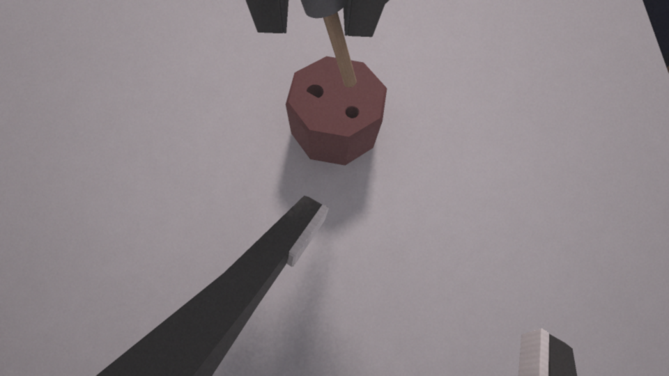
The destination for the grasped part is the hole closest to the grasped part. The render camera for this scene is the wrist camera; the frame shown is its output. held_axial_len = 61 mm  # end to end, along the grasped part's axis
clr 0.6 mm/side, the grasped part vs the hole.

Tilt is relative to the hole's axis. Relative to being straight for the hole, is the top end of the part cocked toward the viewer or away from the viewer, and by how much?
Away from the viewer, 9°

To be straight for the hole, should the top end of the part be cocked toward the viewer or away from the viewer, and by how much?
Toward the viewer, 9°

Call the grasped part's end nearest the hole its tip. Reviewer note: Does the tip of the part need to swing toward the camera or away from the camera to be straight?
The tip needs to swing 9° away from the camera.

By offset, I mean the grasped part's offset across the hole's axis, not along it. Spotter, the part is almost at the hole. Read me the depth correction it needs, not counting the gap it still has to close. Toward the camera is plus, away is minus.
+1.7 mm

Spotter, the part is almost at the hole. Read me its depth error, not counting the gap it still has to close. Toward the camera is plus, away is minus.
-1.7 mm

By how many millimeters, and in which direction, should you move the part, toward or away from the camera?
1.7 mm toward the camera

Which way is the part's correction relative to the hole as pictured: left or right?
Right

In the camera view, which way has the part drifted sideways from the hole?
To the left

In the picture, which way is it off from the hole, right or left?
left

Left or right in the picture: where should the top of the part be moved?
Right

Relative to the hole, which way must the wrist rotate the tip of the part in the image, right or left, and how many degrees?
Left, 20 degrees
